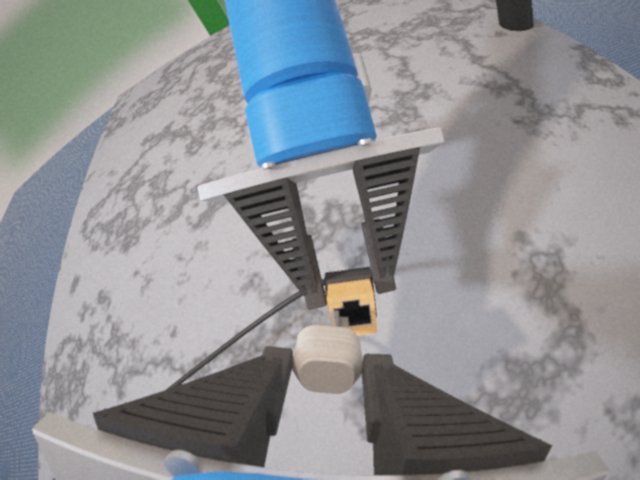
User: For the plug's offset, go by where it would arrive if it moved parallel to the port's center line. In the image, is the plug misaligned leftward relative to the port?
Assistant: Yes
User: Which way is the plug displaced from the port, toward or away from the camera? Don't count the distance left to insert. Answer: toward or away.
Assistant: away
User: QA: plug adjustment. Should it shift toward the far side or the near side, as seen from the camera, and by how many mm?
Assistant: Near side, 0.9 mm
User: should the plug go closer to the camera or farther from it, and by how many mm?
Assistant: closer to the camera, 0.9 mm
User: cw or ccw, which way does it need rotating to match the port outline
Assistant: ccw
